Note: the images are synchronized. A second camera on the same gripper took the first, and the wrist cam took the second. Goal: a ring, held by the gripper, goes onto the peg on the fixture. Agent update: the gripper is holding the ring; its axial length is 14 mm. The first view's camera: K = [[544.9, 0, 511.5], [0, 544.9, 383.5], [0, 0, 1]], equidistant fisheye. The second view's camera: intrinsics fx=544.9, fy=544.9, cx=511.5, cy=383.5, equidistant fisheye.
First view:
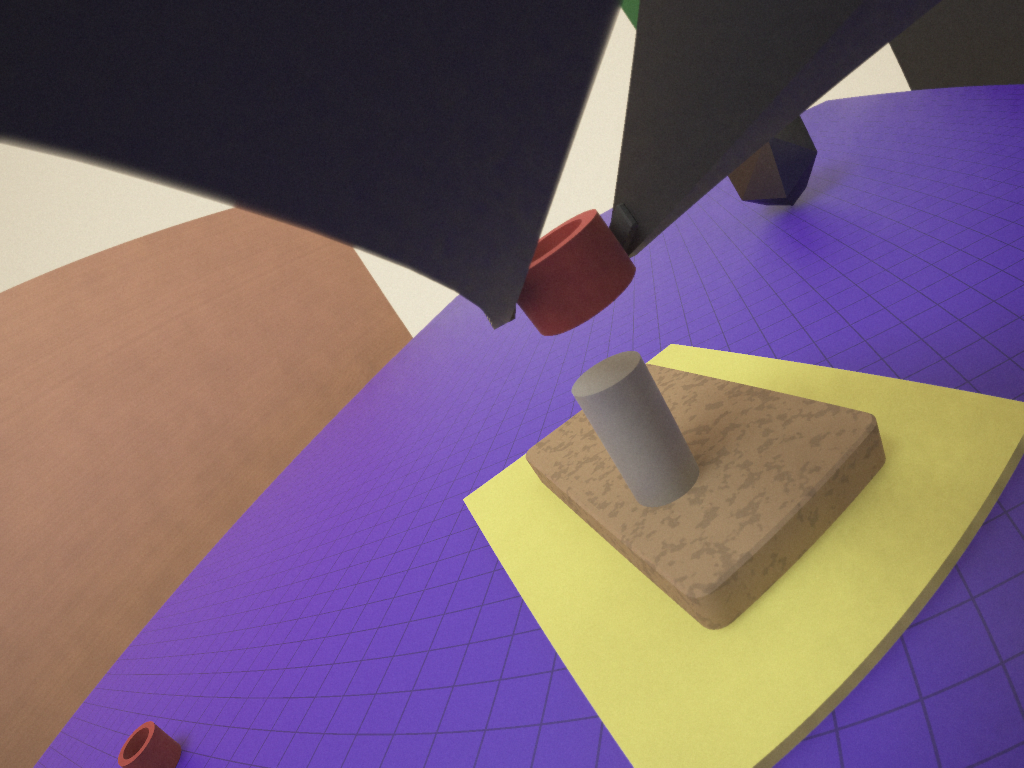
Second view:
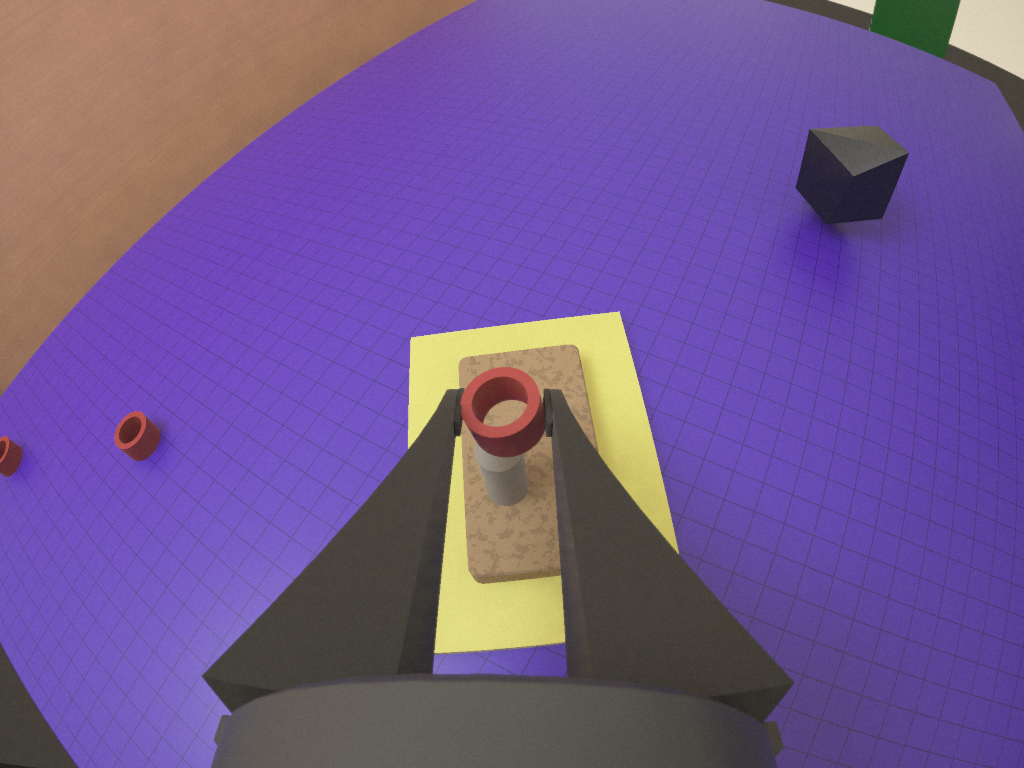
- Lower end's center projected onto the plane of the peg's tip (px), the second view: (513, 445)
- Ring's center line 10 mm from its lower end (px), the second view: (502, 407)
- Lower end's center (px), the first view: (587, 299)
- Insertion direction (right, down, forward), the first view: [0.52, 0.81, 0.27]
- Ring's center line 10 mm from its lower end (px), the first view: (558, 259)
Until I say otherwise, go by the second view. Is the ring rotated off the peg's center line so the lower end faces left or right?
Right
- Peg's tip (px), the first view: (605, 372)
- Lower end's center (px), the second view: (509, 423)
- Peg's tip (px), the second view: (498, 450)
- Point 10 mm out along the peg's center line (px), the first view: (581, 331)
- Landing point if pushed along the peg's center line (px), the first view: (621, 358)
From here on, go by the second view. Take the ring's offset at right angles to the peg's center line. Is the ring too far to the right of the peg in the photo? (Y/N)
Y
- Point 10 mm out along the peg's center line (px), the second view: (495, 435)
